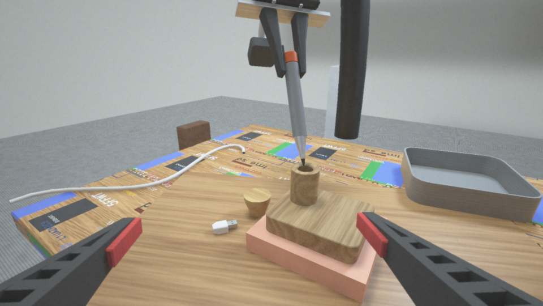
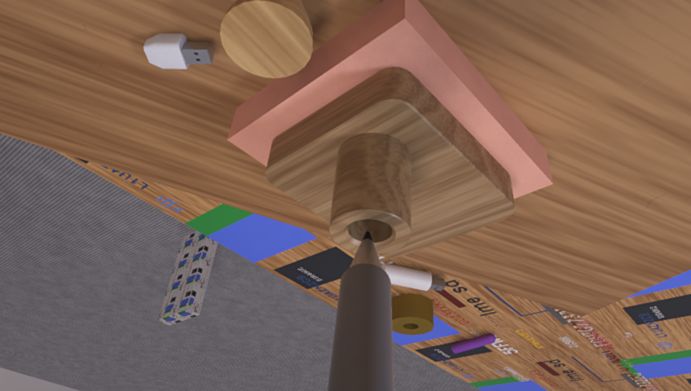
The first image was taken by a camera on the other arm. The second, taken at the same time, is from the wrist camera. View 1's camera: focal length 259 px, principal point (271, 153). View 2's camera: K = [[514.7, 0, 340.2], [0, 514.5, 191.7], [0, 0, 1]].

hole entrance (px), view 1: (305, 168)
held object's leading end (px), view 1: (303, 165)
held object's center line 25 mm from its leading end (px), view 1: (301, 143)
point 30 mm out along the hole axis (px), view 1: (307, 142)
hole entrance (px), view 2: (369, 233)
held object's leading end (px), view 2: (367, 233)
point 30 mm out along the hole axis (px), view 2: (366, 304)
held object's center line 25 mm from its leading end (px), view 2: (366, 270)
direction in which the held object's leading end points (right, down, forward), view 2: [0.07, -0.44, 0.90]
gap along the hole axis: 1.5 mm
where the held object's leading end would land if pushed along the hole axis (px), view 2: (367, 229)
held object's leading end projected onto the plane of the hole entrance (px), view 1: (303, 167)
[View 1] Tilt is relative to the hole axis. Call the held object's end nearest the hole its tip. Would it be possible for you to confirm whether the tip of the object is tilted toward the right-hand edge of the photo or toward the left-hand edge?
It is tilted toward the right-hand edge.
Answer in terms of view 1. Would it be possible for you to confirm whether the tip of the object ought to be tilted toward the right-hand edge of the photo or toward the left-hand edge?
It ought to be tilted toward the left-hand edge.
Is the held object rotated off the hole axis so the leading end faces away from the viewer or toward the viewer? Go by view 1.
toward
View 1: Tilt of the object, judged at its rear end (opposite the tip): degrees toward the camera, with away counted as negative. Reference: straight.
-25°
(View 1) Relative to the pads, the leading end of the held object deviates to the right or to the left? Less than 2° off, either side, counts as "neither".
right
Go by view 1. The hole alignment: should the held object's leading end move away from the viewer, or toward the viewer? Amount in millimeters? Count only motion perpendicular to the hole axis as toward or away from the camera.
toward, 2.2 mm
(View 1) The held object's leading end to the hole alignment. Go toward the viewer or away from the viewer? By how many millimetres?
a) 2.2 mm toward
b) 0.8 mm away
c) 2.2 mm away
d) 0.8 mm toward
a
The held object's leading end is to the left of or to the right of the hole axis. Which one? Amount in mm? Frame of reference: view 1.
left, 1.9 mm
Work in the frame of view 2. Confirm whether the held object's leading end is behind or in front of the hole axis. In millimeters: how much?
in front, 2.8 mm
